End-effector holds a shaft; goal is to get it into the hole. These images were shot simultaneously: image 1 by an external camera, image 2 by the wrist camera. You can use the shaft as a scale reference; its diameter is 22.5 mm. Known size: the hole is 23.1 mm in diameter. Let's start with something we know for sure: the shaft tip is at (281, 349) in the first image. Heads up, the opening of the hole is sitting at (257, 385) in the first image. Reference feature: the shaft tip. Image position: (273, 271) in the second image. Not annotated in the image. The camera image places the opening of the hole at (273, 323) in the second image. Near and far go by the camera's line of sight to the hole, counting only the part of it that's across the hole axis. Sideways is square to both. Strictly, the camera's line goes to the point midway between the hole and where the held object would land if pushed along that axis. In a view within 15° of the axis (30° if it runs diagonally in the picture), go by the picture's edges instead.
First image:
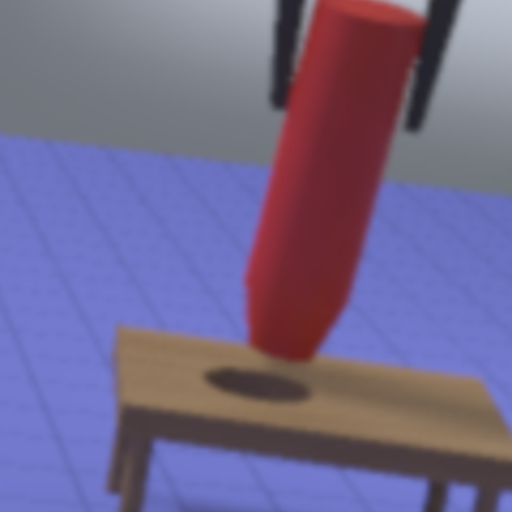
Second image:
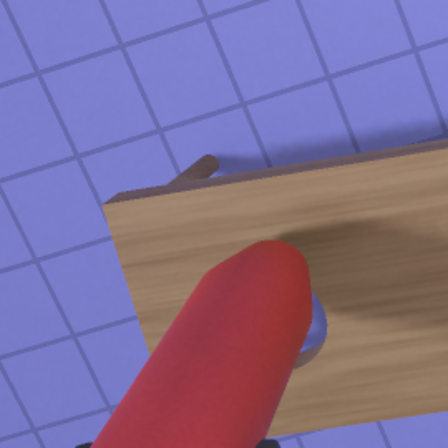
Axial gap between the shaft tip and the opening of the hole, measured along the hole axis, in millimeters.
4.7 mm
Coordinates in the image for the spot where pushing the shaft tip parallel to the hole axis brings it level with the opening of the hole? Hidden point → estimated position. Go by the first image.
(277, 370)
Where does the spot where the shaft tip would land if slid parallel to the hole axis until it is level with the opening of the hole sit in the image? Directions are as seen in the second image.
(281, 260)
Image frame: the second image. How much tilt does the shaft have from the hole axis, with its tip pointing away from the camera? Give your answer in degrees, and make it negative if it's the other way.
-1
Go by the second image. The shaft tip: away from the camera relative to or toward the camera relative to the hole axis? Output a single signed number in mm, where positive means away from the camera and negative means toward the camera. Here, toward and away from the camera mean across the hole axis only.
-13.4
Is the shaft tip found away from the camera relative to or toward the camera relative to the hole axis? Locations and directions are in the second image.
toward
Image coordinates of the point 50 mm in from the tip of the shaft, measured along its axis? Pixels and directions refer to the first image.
(339, 123)
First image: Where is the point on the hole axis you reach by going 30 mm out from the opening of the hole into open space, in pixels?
(282, 244)
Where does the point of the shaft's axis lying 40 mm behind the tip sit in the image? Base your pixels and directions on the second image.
(203, 403)
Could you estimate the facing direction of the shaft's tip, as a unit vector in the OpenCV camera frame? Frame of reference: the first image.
[-0.19, 0.92, 0.35]
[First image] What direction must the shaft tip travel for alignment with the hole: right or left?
left
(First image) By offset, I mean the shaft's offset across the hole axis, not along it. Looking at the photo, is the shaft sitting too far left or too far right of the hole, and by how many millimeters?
Too far right, 3.5 mm
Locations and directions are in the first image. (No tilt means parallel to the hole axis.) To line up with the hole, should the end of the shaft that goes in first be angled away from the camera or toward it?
toward
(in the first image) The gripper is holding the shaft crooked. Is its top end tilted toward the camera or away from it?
toward
